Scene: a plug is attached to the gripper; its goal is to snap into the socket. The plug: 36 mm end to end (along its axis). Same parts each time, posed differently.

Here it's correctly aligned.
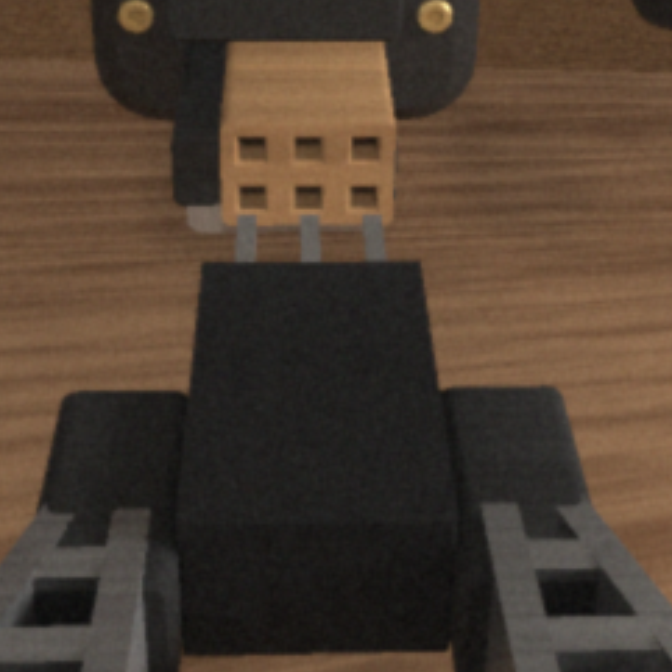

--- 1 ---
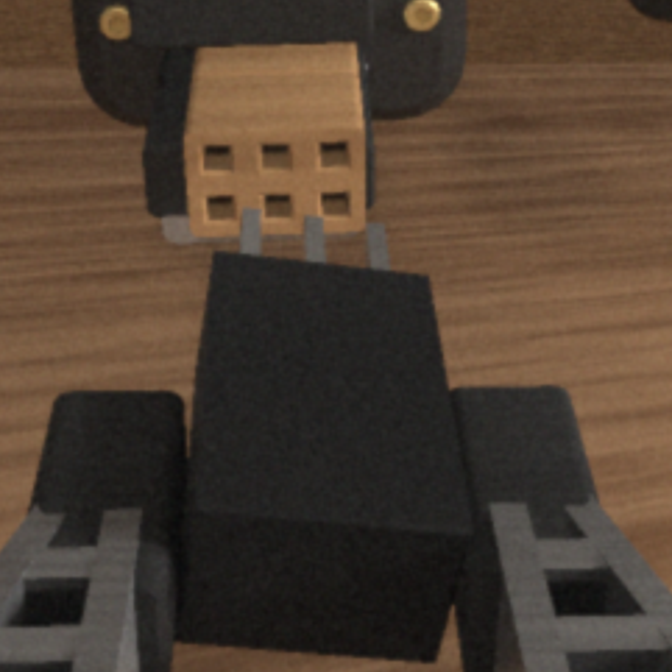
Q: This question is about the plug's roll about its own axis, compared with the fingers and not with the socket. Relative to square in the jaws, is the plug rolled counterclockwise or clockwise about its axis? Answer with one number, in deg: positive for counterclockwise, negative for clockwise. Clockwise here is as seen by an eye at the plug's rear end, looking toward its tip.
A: -8.8
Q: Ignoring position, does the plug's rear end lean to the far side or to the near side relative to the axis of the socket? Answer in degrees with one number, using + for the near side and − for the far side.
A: +0.2
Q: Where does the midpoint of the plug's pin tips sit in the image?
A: (307, 249)
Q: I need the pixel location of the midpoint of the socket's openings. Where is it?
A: (276, 183)

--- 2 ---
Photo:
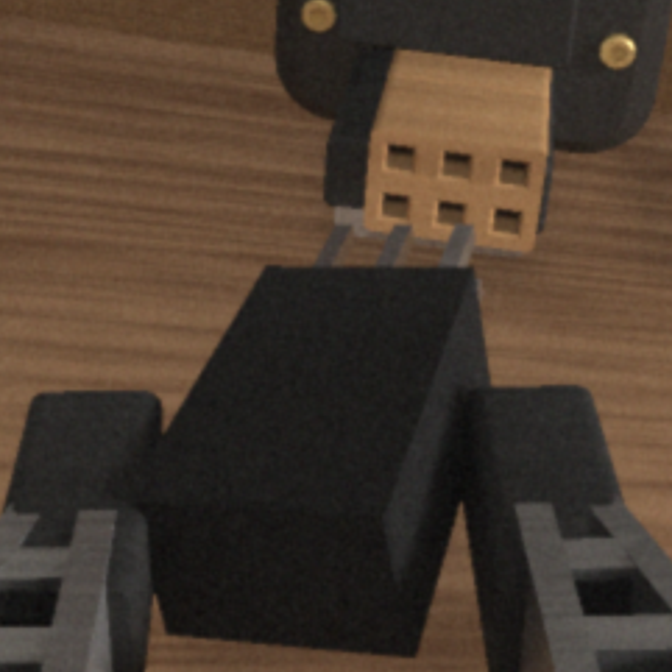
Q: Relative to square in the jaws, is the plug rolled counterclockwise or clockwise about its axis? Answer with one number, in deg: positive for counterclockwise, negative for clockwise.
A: +10.5
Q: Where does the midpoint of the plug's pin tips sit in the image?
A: (409, 259)
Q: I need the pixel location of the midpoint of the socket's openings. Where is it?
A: (453, 191)

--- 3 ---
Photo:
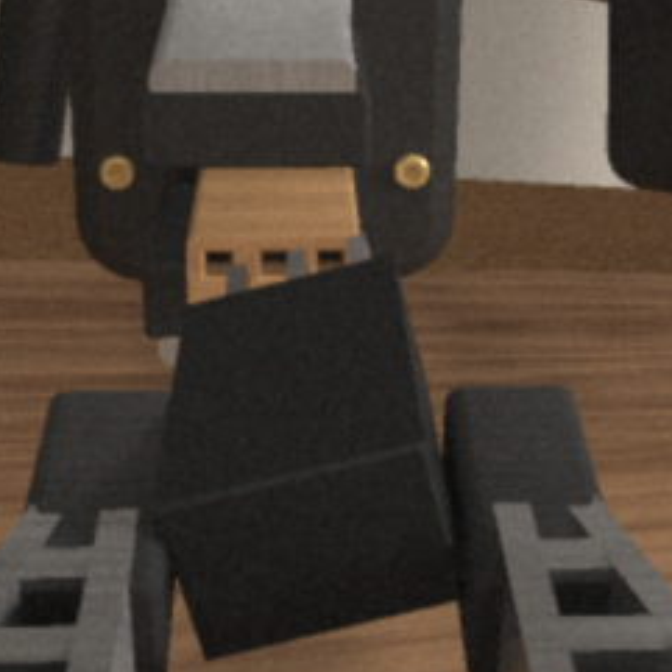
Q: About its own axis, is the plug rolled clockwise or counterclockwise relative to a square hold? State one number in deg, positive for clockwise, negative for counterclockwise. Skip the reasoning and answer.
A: -14.8
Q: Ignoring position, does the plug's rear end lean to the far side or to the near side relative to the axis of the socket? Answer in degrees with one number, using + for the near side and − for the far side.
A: 0.0
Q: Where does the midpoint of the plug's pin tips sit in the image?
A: (306, 285)
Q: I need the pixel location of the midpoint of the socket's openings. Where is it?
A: (274, 290)

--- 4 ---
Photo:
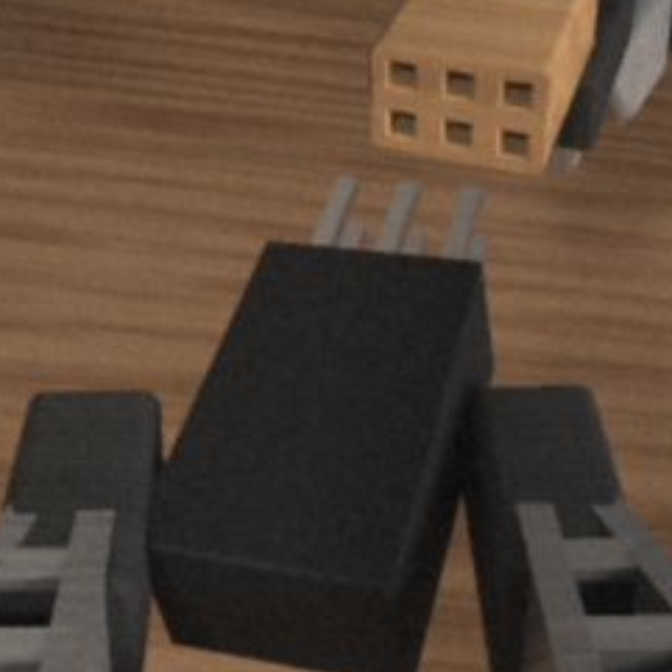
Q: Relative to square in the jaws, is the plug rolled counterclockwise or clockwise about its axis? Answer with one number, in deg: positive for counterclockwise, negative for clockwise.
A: +10.0
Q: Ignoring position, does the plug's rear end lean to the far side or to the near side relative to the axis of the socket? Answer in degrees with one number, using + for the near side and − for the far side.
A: -4.9
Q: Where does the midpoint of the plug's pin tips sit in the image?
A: (413, 212)
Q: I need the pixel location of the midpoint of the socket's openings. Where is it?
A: (457, 111)

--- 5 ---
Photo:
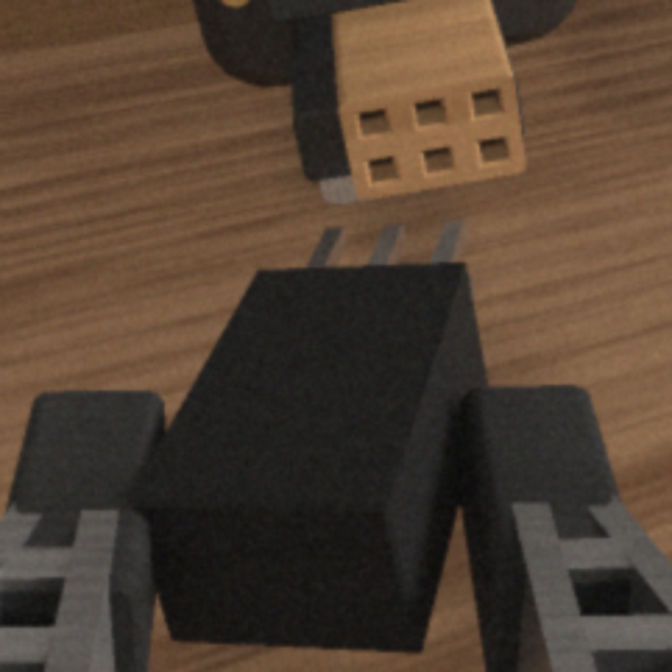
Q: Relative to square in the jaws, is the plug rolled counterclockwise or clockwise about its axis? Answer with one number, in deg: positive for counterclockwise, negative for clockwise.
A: +12.2
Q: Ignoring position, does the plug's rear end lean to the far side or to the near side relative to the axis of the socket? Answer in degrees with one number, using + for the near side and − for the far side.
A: +7.4
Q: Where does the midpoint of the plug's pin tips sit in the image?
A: (401, 258)
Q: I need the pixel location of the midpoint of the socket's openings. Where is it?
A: (433, 138)

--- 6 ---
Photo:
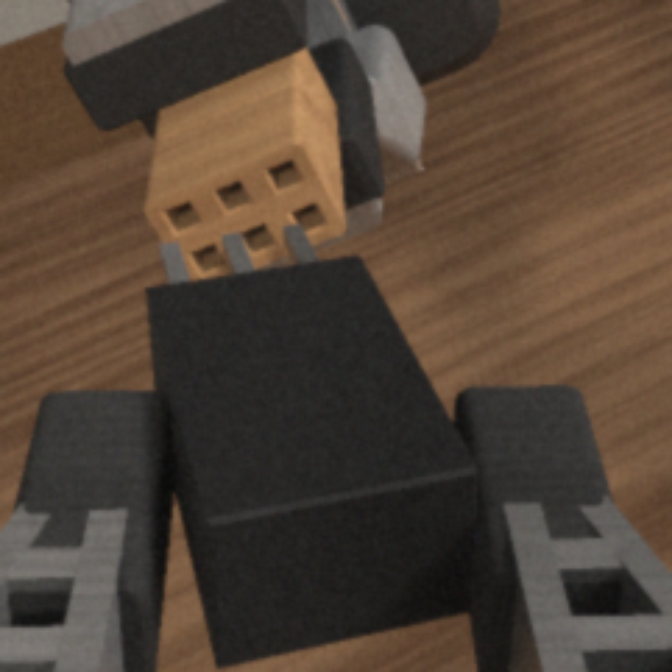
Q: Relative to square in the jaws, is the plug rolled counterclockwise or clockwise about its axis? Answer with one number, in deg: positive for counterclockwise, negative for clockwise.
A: +2.0
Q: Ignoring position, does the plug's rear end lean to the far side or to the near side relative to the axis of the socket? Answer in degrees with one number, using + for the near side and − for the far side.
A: +6.2
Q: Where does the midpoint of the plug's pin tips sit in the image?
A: (232, 268)
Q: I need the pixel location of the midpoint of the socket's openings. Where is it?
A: (245, 219)

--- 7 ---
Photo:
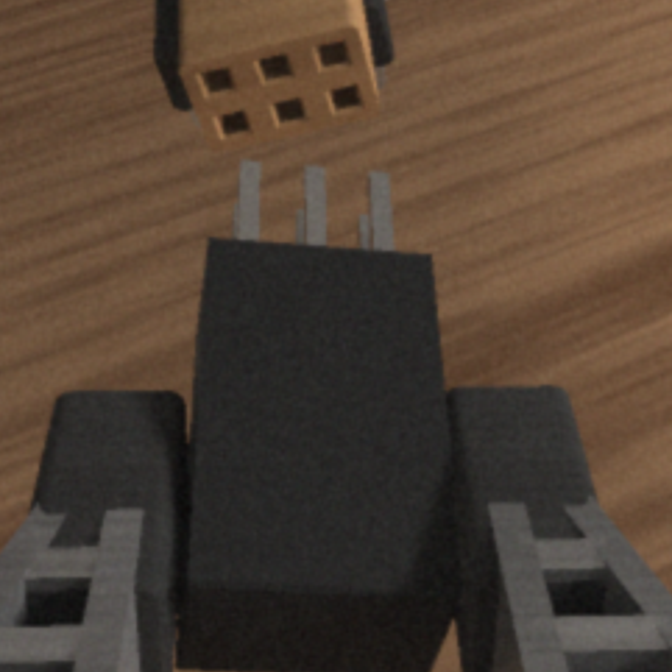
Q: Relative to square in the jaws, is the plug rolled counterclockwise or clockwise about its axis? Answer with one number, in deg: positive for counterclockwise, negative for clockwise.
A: -7.2
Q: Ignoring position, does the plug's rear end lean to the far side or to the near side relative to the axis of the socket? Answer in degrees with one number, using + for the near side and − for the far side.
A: -2.7
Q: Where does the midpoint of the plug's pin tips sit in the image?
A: (309, 194)
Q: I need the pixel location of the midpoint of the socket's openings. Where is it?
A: (282, 91)
